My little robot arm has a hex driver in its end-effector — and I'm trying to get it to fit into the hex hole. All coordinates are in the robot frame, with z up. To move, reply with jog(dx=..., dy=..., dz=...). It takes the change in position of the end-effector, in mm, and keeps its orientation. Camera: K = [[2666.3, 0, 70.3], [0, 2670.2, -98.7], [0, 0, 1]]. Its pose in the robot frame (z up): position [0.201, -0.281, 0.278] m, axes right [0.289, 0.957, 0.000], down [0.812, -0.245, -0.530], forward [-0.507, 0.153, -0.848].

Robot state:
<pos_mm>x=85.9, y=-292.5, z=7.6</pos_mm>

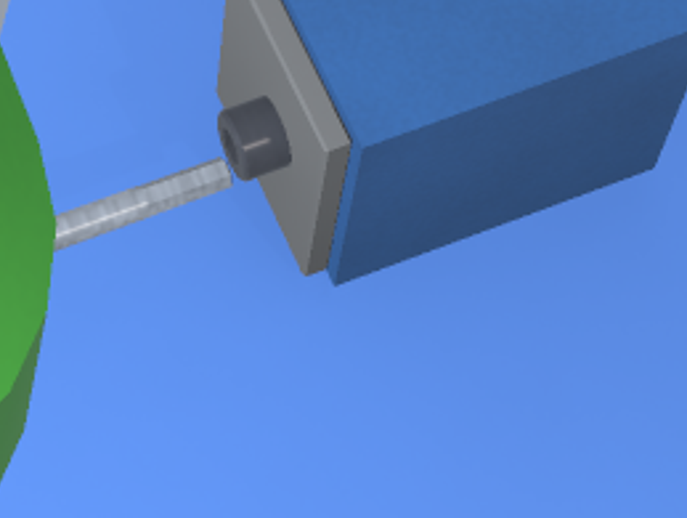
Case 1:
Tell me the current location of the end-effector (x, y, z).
x=85.9, y=-292.5, z=7.6
